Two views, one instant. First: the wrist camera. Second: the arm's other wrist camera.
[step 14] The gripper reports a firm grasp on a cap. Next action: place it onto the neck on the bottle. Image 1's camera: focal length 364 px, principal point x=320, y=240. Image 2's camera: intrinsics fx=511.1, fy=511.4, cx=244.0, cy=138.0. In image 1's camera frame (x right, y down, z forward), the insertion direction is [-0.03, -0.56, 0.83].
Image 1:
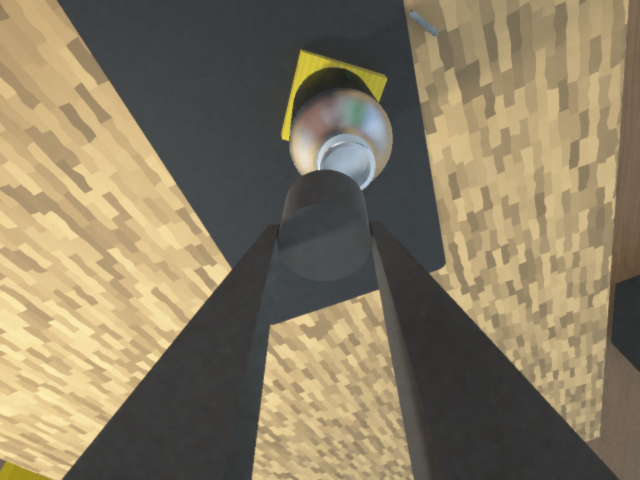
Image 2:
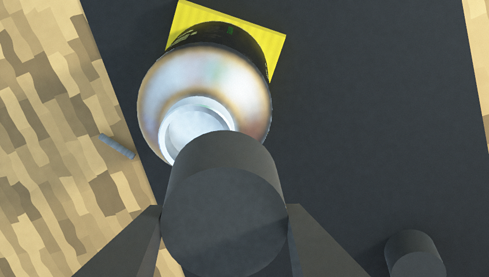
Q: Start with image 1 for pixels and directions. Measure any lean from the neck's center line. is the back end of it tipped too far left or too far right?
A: left

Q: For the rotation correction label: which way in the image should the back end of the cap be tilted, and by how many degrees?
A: Right, 3°

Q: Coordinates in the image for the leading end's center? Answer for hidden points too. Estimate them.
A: x=325, y=206

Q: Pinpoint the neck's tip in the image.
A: x=347, y=169

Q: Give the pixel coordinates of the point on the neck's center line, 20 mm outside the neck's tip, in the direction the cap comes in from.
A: x=351, y=185

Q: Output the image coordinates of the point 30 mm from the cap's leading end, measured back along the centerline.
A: x=324, y=244

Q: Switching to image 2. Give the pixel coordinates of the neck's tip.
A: x=195, y=140

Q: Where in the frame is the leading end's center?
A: x=224, y=180

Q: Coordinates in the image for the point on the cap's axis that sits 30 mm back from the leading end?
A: x=224, y=225

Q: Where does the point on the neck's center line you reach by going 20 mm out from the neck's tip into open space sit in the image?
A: x=190, y=159

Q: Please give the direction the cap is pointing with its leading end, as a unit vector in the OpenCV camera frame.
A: [-0.04, -0.34, 0.94]

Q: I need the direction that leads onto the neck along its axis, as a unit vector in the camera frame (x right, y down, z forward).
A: [0.01, -0.34, 0.94]

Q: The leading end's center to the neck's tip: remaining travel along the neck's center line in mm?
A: 39.1 mm

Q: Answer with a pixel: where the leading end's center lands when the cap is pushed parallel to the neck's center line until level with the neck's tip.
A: x=229, y=139

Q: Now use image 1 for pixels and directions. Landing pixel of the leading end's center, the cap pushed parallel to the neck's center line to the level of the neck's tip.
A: x=321, y=171

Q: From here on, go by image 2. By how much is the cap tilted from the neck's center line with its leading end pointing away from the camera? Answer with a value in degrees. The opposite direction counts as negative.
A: 1
